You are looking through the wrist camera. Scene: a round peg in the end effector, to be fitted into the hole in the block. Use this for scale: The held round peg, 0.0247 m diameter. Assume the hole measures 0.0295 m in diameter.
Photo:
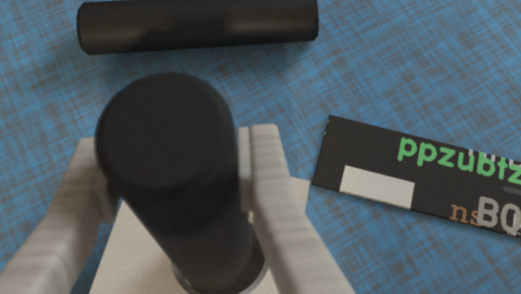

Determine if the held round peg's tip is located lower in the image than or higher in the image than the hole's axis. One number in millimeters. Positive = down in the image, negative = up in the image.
1

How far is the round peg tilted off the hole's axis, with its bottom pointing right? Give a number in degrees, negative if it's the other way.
0

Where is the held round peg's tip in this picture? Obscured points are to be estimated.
[215, 252]

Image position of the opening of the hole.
[221, 249]

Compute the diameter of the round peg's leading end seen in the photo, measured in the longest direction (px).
66 px

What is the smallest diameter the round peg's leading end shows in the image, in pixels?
61 px

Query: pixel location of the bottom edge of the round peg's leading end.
[212, 285]

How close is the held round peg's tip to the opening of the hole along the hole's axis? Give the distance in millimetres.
Can't tell exactly from nearly end-on: probably 0 to 16 mm. A look from the side would help.

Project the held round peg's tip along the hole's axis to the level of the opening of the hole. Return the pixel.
[215, 252]

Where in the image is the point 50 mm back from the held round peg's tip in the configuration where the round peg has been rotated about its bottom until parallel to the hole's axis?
[199, 213]

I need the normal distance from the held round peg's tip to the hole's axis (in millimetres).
2 mm
